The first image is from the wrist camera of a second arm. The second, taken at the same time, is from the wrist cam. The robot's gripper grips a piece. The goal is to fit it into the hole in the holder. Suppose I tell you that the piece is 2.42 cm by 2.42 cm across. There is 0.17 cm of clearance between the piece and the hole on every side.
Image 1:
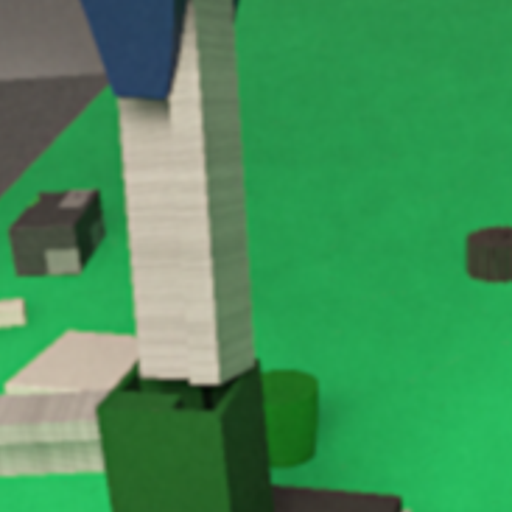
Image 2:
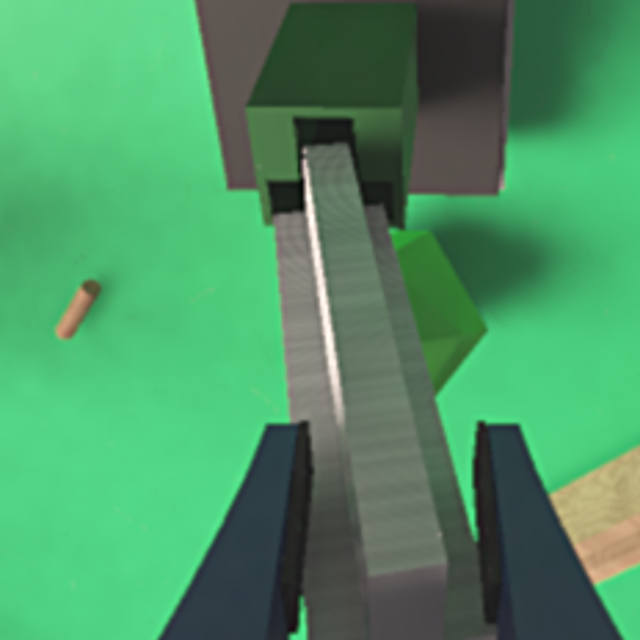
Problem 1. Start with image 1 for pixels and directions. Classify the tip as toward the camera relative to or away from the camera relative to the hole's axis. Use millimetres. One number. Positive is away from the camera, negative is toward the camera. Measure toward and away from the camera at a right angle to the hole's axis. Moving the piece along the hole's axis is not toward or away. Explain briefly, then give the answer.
Image 1: tip at (192, 373), hole at (179, 382)
Image 2: tip at (327, 192), hole at (328, 171)
Let g be the gap along the axis, d the offset away from image 1's camera, and s the offset to the right in image 1
s ≈ 3.5 mm
In image 1 it looks 1.8 mm out along the axis: 0.91 g + 0.42 d = 1.8
In image 2 it looks 0.9 mm across the axis (right is positive): 0.79 d + 0.62 s = 0.9
Solving: g = 2.7 mm, d = -1.6 mm
So: -1.6

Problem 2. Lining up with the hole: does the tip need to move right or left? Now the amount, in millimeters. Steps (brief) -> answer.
Tip at (192, 373), hole at (179, 382)
Gap along the axis ≈ 2.8 mm
Pushed straight in, it lands at (193, 383)
Its miss has a component of 14.0 px right
Scale that way ≈ 3.98 px/mm
Offset = 14.0 / 3.98 = 3.5 mm
So: left, 3.5 mm

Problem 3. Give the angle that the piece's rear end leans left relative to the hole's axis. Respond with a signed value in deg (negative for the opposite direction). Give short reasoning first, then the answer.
Tip at (192, 373)
50 mm back along its center line: (178, 170)
If it were straight, that would be at (169, 180)
The difference has a component of 9.8 px right
At about 4.21 px/mm, that's 9.8 / 4.21 = 2.3 mm
Its rear end leans asin(2.3 / 50) = 3° that way, so its tip points left
So: -3

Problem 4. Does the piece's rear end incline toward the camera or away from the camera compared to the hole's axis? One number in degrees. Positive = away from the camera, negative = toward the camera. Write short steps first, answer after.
If it were straight, the piece would be seen about 65° from end-on
It's seen about 80° from end-on
Its rear end leans 80 - 65 = 15° away from the camera, so its tip points toward the camera
So: 15
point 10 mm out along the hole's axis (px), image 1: (175, 346)
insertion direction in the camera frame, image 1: [0.10, 0.89, 0.45]
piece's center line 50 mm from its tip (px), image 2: (357, 357)
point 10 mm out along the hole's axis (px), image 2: (321, 199)
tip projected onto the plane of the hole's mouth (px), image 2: (329, 185)
